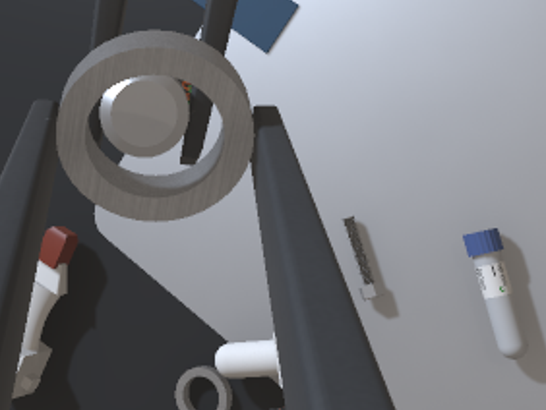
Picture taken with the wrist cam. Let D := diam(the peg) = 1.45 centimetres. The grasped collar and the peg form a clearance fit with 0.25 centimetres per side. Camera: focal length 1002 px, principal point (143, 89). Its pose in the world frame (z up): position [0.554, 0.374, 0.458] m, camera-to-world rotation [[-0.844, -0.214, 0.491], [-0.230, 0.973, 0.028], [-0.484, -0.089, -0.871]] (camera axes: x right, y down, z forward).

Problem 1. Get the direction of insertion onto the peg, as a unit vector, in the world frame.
[0.46, 0.00, -0.89]

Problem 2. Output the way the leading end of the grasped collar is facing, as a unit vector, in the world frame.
[0.52, -0.40, -0.75]

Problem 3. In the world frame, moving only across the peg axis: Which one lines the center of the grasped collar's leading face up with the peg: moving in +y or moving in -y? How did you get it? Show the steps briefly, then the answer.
Move right ≈ -2.2 mm, along [-0.86, -0.23, -0.45]
Move down in the image ≈ 0.1 mm, along [-0.20, 0.97, -0.11]
y: -2.2 × -0.23 + 0.1 × 0.97 = 0.6 mm
So: +y

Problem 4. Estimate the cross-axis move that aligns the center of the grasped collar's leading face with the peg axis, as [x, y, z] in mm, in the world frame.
[1.9, 0.6, 1.0]

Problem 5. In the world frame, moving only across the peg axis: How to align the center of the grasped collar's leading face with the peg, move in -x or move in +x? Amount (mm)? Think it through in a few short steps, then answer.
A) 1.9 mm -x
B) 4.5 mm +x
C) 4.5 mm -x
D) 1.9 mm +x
Move right ≈ -2.2 mm, along [-0.86, -0.23, -0.45]
Move down in the image ≈ 0.1 mm, along [-0.20, 0.97, -0.11]
x: -2.2 × -0.86 + 0.1 × -0.2 = 1.9 mm
So: D

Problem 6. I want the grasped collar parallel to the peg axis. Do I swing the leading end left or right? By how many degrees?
right, 1 degree

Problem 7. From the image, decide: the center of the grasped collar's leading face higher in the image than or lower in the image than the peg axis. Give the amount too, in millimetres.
higher, 0.1 mm

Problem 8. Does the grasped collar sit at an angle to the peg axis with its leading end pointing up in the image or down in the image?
up

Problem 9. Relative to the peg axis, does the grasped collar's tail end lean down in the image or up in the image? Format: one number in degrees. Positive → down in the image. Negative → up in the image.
+25

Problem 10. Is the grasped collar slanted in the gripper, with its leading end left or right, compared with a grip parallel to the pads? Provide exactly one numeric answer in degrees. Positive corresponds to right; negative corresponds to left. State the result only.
0
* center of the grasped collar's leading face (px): (155, 117)
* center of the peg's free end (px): (143, 113)
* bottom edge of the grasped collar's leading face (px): (155, 198)
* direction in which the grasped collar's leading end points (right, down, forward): [0.02, -0.44, 0.90]
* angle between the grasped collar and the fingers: 0 degrees
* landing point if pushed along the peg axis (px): (157, 112)
